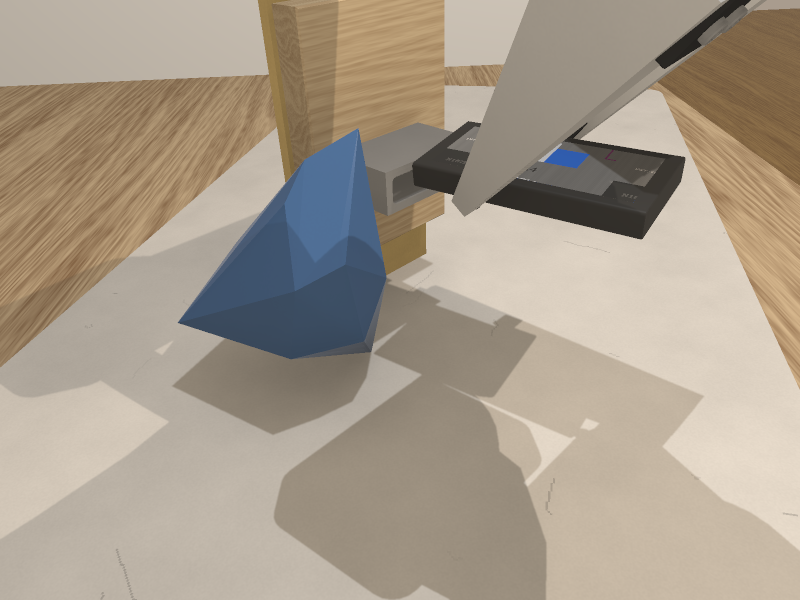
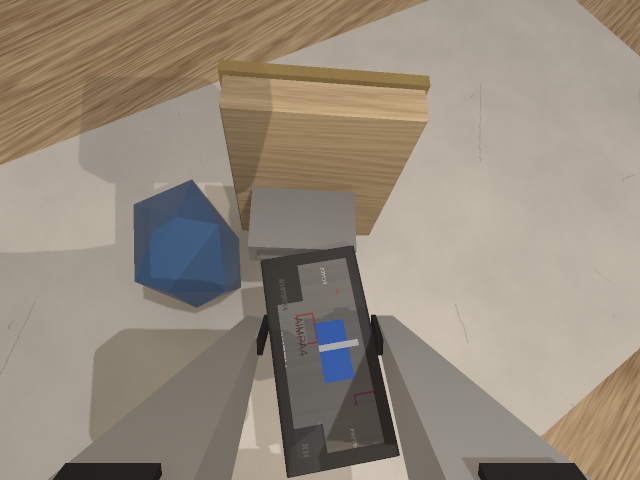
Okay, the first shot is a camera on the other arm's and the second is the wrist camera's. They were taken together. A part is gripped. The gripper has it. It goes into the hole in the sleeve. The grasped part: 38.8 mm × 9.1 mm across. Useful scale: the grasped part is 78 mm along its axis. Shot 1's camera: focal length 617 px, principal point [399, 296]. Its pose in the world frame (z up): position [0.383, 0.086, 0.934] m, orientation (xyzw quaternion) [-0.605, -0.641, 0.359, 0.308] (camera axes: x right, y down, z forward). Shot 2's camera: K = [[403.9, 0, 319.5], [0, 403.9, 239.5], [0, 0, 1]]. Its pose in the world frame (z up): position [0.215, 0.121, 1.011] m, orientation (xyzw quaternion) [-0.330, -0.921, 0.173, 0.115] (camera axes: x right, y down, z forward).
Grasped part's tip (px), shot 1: [442, 152]
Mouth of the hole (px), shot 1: [431, 175]
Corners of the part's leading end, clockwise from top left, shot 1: [411, 163], [469, 119], [469, 142], [413, 187]
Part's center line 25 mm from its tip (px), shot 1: [504, 164]
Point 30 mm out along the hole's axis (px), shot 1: [496, 197]
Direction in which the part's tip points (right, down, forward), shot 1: [-0.82, -0.29, 0.50]
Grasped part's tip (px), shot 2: [307, 256]
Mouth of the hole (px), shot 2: [301, 255]
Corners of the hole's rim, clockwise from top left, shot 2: [256, 249], [347, 253], [344, 260], [257, 257]
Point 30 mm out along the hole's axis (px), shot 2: [300, 323]
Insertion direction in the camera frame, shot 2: [0.00, -0.92, 0.40]
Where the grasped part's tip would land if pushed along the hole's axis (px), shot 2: [307, 247]
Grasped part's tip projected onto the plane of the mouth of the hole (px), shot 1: [434, 149]
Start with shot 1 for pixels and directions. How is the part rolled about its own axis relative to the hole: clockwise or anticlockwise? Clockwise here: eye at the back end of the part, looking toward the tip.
Anticlockwise
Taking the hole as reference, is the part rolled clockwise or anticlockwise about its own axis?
Anticlockwise
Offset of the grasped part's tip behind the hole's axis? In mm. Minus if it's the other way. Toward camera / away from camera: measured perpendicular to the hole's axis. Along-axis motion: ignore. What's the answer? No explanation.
-3
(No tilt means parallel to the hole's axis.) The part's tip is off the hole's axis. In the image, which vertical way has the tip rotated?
Down
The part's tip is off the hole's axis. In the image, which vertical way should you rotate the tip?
Up
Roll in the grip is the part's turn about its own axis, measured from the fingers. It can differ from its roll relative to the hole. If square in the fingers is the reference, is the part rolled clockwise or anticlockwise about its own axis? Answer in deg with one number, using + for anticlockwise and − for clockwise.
0
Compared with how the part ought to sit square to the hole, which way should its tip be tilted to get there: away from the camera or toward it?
Away from the camera
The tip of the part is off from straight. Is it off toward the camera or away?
toward
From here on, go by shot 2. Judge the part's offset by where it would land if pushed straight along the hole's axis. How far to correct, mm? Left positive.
3 mm
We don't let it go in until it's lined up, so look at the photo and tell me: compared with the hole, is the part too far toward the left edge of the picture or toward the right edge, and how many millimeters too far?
Toward the right edge, 3 mm
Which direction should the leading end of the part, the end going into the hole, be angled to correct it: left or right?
right
